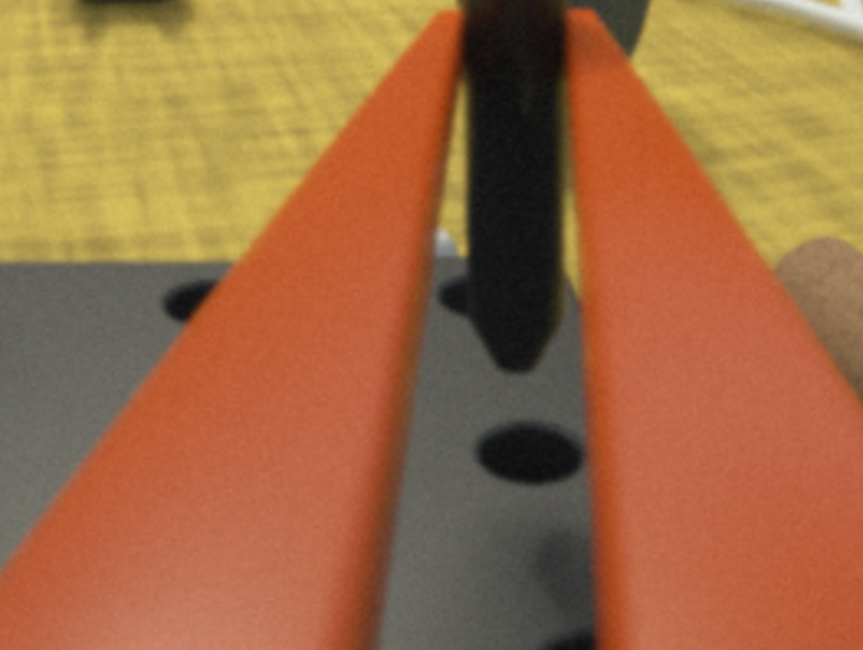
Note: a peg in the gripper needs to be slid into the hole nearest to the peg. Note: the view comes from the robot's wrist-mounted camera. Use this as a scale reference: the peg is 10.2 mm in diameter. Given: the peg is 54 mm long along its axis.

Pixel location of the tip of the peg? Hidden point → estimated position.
[516, 364]

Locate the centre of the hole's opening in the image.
[530, 451]

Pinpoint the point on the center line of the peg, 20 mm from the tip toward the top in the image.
[515, 191]

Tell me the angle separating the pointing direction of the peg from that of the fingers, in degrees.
90

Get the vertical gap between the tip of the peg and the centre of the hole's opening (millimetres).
14.8

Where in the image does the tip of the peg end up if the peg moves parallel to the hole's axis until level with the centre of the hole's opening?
[511, 475]

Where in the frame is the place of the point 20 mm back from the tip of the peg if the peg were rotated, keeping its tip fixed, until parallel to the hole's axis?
[524, 194]

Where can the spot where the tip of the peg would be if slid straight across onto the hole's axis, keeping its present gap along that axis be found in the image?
[536, 342]

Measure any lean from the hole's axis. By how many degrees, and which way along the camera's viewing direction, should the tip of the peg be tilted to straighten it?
2° away from the camera

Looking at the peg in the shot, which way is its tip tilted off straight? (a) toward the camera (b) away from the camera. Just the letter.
a

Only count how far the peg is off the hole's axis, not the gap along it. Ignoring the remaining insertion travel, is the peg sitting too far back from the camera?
No.

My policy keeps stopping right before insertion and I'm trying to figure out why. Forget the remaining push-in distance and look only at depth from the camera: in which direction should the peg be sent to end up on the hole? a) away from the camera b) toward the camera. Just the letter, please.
a

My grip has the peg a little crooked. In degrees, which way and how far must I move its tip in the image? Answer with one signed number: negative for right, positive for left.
2°

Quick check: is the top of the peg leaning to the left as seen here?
Yes.

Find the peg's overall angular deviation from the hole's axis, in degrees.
3
